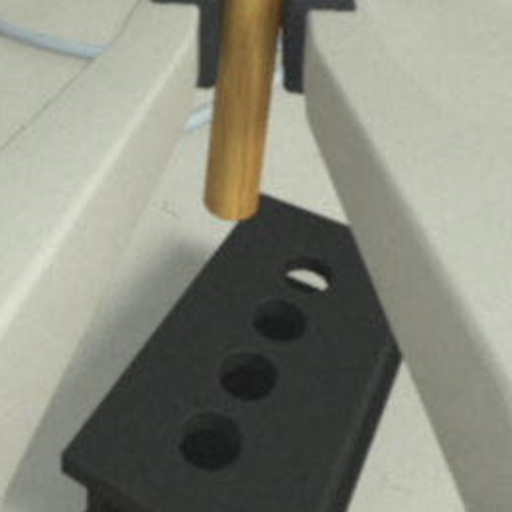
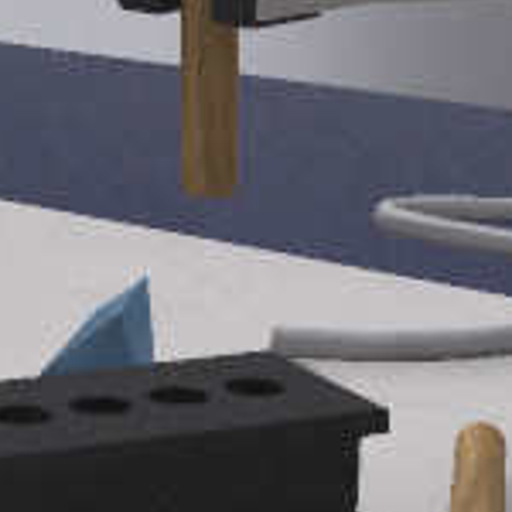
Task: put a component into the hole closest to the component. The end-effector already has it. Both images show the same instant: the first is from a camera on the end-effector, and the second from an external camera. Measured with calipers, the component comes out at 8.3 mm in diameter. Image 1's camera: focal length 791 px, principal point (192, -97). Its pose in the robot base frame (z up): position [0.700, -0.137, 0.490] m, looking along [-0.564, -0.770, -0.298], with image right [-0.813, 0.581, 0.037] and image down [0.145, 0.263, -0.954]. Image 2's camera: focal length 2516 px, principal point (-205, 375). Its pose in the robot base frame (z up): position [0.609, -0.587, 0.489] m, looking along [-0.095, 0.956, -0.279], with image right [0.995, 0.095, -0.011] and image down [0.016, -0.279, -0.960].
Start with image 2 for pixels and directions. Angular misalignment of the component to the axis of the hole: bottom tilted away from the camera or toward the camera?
Toward
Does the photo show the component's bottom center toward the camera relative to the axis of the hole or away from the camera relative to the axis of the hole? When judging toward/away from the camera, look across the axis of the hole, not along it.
Toward
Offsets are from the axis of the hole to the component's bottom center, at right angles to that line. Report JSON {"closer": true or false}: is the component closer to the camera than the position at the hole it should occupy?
{"closer": true}
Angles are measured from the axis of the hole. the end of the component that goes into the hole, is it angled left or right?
right
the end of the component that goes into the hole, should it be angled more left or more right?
left
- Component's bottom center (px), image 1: (229, 206)
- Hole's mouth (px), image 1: (247, 373)
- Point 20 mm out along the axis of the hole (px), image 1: (254, 274)
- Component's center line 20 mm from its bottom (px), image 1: (242, 92)
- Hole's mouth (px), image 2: (178, 395)
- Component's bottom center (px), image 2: (209, 194)
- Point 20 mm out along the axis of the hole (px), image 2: (182, 269)
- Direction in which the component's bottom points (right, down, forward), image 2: [0.04, 0.97, 0.25]
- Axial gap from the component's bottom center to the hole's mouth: 32 mm
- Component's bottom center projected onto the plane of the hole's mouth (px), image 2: (202, 401)
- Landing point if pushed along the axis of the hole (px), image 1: (219, 371)
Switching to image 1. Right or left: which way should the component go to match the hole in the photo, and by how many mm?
Right, 5 mm
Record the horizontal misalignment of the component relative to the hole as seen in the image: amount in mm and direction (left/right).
5 mm left
